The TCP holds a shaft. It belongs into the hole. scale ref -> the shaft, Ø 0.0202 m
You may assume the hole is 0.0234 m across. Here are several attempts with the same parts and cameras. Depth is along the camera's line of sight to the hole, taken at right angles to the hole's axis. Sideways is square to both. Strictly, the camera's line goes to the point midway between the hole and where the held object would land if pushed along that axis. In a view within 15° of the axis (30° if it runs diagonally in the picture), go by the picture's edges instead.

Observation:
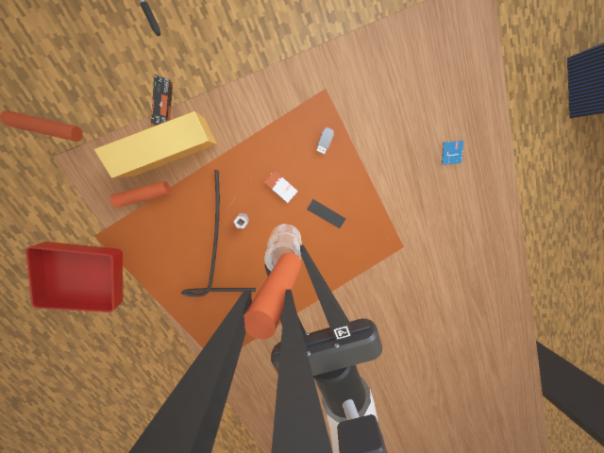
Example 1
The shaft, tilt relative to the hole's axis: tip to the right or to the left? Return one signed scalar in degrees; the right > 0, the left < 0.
12
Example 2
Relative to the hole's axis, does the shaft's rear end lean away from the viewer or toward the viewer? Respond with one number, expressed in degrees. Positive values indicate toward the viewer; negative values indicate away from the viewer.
-4
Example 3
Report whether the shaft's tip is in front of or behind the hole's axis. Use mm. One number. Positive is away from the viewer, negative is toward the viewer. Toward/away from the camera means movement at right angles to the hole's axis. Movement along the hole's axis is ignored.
-1
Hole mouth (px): (282, 259)

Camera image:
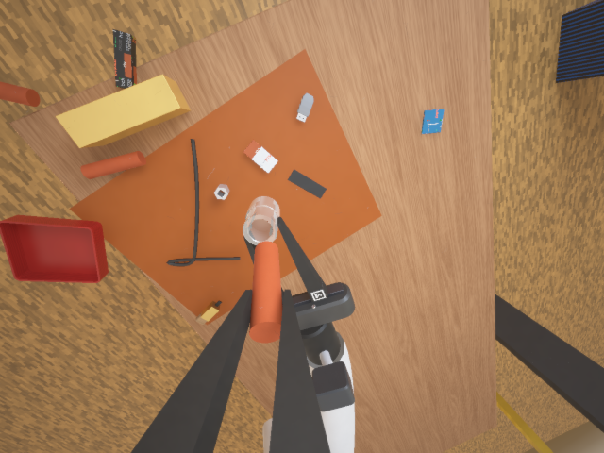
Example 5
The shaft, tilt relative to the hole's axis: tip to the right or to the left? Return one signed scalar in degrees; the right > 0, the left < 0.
-5
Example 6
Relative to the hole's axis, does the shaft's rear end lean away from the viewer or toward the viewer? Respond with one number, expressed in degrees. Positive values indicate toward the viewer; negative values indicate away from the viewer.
-8
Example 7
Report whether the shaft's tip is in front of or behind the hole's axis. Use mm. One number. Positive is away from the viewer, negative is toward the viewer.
3
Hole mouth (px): (260, 230)

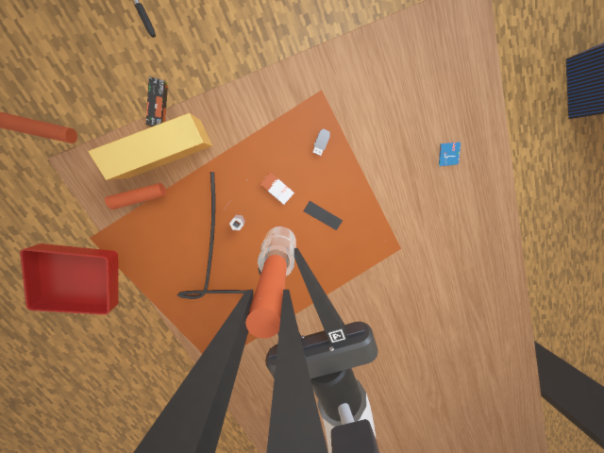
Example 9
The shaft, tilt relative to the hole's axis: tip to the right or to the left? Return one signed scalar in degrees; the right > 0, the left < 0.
0
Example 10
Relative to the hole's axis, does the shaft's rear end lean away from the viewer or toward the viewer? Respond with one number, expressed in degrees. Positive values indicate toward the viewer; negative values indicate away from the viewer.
0
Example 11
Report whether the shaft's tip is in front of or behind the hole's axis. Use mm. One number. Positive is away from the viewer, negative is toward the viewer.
0
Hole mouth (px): (276, 262)

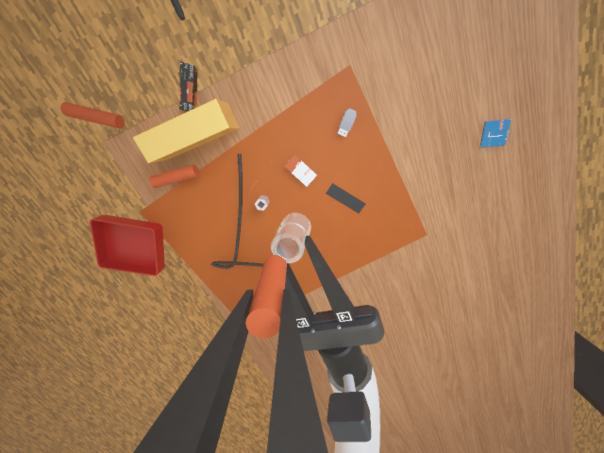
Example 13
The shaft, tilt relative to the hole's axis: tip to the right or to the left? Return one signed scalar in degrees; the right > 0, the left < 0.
-6
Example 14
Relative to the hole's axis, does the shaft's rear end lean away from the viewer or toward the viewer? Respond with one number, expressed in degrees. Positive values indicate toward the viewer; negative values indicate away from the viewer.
10
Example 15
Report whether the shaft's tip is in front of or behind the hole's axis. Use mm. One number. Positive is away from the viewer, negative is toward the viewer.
4
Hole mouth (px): (287, 248)

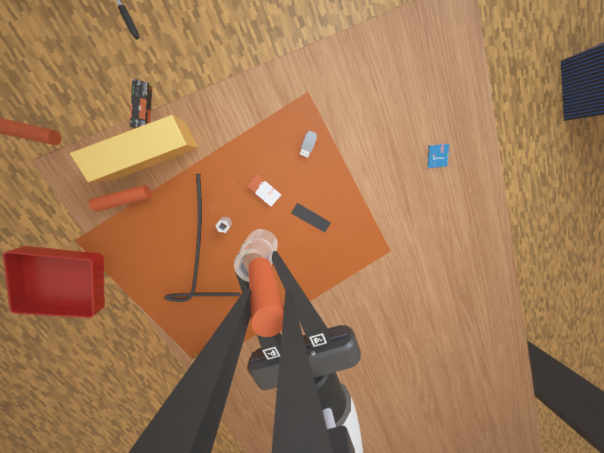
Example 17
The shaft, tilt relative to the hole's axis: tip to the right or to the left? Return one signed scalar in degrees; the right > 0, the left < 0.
-11
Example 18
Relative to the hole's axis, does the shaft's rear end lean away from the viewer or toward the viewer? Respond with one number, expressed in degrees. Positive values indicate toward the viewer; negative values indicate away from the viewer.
6
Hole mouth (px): (252, 265)

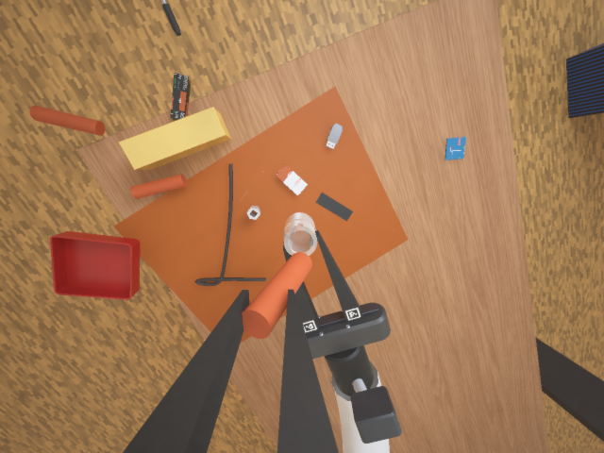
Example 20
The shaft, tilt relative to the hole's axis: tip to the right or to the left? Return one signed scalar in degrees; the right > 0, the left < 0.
22
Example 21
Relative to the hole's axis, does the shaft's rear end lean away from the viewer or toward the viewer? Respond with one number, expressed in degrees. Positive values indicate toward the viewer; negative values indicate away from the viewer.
-4
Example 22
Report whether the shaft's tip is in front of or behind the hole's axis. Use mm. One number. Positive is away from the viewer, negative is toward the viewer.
7
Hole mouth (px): (300, 242)

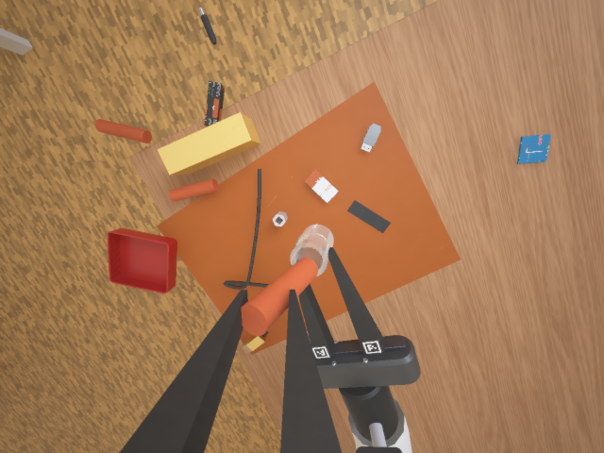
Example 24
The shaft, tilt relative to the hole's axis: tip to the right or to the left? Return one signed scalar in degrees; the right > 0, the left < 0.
13
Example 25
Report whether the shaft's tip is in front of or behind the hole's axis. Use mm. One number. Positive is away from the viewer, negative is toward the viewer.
5
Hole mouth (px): (308, 260)
